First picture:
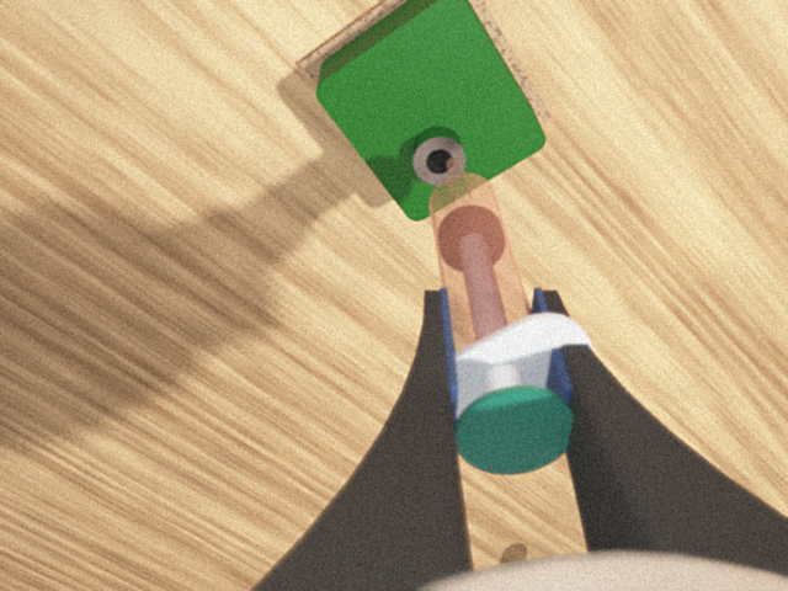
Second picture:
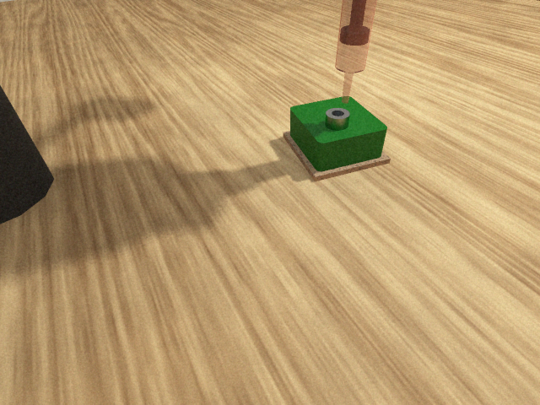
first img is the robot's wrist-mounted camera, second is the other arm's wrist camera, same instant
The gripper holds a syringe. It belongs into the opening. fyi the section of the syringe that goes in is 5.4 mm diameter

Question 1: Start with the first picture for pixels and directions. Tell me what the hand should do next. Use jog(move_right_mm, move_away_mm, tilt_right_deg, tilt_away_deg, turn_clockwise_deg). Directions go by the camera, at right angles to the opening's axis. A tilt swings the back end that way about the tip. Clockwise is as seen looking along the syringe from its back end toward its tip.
jog(-4.2, 2.0, -1, -2, 0)
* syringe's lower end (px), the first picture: (453, 163)
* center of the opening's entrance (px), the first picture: (439, 161)
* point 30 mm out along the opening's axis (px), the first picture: (446, 208)
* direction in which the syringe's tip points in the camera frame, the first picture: [-0.04, -0.60, 0.80]
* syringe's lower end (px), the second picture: (345, 101)
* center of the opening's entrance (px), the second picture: (337, 113)
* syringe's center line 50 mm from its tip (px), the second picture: (356, 20)
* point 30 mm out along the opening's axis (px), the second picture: (342, 69)
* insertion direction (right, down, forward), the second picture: [0.04, 0.74, 0.67]
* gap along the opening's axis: 7.3 mm
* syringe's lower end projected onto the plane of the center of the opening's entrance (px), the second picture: (343, 111)
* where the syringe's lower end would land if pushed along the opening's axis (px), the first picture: (452, 153)
